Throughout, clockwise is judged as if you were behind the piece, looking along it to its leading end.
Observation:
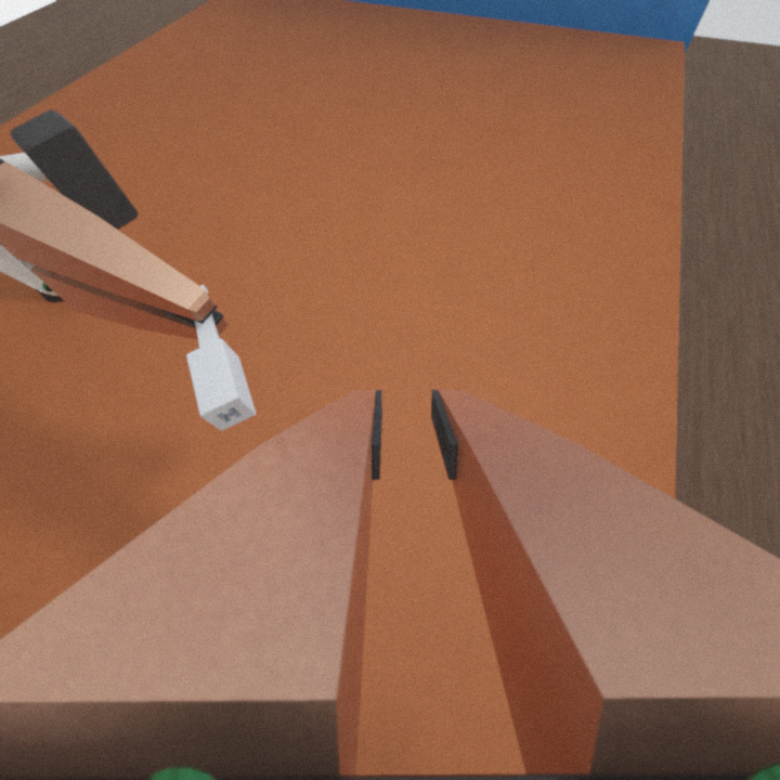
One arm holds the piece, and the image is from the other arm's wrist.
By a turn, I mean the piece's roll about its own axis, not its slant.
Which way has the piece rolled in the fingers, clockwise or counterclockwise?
Clockwise
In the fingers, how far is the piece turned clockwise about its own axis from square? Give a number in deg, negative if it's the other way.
5
